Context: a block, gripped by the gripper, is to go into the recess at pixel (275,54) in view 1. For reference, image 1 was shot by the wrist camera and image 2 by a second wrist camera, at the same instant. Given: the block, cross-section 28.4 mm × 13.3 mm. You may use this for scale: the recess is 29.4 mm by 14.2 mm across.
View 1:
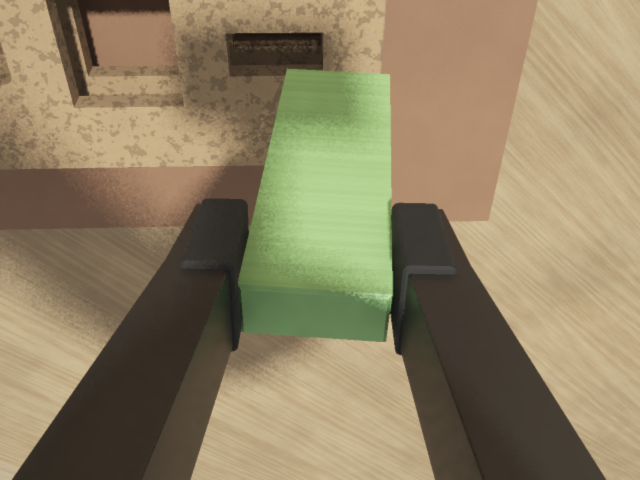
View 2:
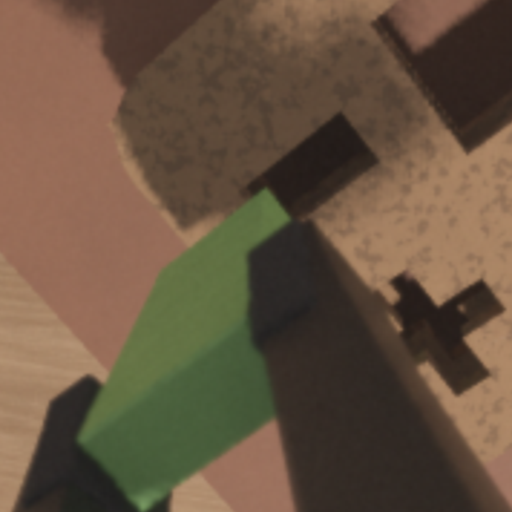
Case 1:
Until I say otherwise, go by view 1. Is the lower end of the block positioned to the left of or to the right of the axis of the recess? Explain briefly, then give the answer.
Tip at (337, 91), recess at (275, 54)
Gap along the axis ≈ 22.7 mm
Pushed straight in, it lands at (333, 55)
Its miss has a component of 57.9 px right
Scale that way ≈ 3.25 px/mm
Offset = 57.9 / 3.25 = 17.8 mm
Answer: Right

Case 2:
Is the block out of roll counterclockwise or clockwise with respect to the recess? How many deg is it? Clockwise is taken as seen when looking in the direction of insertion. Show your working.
Across its tip, its midline runs from (290, 89) to (385, 94)
Matched to the recess, that would run from (290, 89) to (385, 93)
So it's rolled about 1° clockwise
Answer: 1° clockwise

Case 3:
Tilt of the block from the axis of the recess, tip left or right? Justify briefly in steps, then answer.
Tip at (337, 91)
50 mm back along its center line: (326, 200)
If it were straight, that would be at (349, 201)
The difference has a component of 23.6 px left
At about 4.38 px/mm, that's 23.6 / 4.38 = 5.4 mm
Its rear end leans asin(5.4 / 50) = 6° that way, so its tip points right
Answer: Right

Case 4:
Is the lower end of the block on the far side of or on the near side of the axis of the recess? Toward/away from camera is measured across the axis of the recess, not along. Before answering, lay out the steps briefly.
View 1: tip at (337, 91), recess at (275, 54)
View 2: tip at (232, 253), recess at (307, 176)
Let g be the gap along the axis, d the offset away from view 1's camera, and s the offset to the right in view 1
s ≈ 17.8 mm
In view 1 it looks 9.3 mm out along the axis: 0.44 g + 0.89 d - 0.08 s = 9.3
In view 2 it looks 19.7 mm out along the axis: 0.25 g - 0.52 d + 0.82 s = 19.7
Solving: g = 22.4 mm, d = 1.0 mm
Answer: Far side

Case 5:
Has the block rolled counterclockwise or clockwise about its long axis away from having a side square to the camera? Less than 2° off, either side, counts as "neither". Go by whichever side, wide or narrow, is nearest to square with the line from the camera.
Counterclockwise

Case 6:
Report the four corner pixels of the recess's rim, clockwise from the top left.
(225, 33), (323, 32), (322, 75), (229, 76)

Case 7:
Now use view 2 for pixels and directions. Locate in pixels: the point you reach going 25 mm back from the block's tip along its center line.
(224, 286)

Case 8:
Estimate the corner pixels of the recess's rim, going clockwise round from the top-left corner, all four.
(238, 191), (340, 110), (380, 161), (277, 239)

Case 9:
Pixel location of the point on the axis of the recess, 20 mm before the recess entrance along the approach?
(300, 200)

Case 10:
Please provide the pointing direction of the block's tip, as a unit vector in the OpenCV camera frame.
[0.08, -0.35, 0.93]

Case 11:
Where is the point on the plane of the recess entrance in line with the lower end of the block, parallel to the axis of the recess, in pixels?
(246, 222)

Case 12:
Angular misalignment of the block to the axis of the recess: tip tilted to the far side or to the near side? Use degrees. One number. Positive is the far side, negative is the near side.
5

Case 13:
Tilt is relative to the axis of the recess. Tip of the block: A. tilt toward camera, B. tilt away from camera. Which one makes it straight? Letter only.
A
